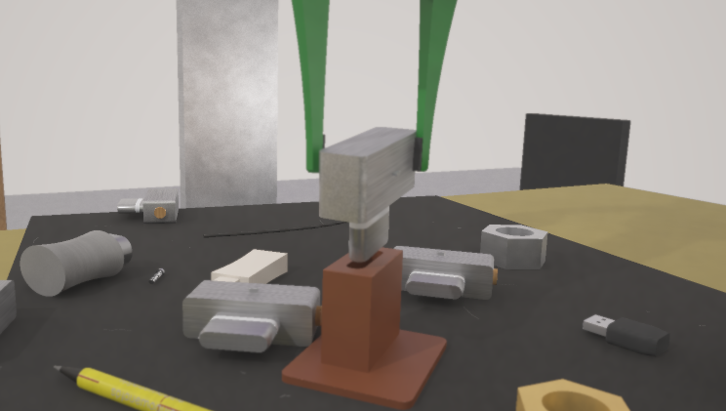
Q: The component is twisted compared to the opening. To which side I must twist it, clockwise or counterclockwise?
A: Counterclockwise

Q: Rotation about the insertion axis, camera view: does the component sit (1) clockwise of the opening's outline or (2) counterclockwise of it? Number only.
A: 1

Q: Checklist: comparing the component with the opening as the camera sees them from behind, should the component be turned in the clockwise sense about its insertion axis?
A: No

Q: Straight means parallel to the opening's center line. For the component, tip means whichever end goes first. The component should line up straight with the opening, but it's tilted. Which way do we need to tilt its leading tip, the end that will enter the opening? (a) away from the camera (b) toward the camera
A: b

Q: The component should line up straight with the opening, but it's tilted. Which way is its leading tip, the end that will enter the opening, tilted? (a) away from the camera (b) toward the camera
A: a

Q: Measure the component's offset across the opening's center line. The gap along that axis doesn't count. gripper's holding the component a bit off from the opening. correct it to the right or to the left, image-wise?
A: to the left

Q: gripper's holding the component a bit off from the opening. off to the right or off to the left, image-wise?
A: to the right

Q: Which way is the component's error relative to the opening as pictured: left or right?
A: Right

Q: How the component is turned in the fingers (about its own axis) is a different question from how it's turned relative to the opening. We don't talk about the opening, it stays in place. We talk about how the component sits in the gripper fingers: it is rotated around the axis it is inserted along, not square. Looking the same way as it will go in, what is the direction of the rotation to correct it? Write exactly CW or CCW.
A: CW

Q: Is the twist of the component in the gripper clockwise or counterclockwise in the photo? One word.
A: counterclockwise
